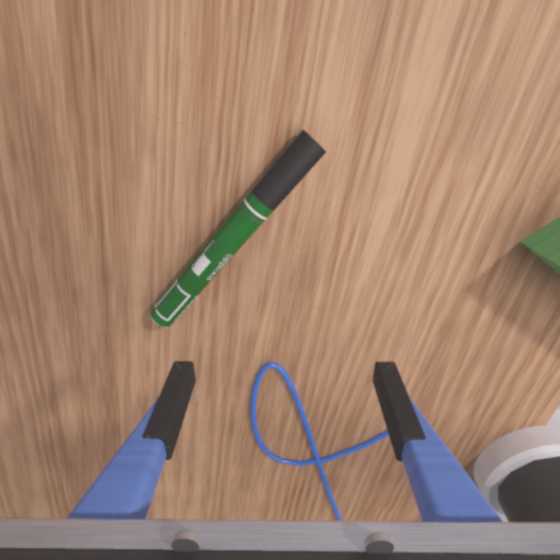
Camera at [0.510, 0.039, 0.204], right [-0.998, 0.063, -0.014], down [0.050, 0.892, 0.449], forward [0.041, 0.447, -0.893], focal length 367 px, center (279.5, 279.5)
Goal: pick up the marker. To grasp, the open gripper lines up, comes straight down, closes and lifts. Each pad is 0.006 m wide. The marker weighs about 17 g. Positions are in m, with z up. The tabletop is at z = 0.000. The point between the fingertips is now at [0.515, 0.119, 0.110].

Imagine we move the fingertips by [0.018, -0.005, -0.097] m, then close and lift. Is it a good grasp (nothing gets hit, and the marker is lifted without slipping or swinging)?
No.

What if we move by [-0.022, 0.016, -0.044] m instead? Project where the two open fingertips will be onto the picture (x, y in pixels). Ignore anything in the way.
[270, 331] and [399, 331]

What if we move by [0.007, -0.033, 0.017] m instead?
[127, 313] and [365, 312]

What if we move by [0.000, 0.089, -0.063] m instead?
[243, 417] and [342, 417]

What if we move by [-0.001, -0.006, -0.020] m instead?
[206, 321] and [364, 321]

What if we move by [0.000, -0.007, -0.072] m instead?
[224, 261] and [342, 260]

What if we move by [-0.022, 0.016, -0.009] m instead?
[267, 386] and [426, 387]
